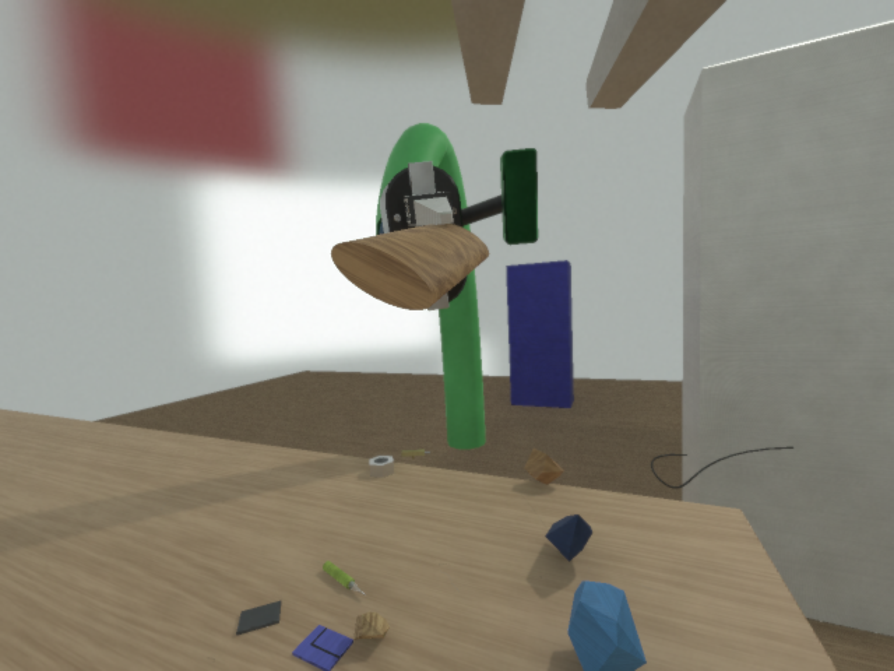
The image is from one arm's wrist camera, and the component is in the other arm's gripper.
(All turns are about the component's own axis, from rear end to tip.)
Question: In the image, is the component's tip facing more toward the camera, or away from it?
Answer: toward
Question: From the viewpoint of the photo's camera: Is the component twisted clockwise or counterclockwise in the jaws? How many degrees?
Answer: 31 deg clockwise
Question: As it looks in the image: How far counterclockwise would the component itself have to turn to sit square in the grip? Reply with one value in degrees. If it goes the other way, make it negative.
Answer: 31
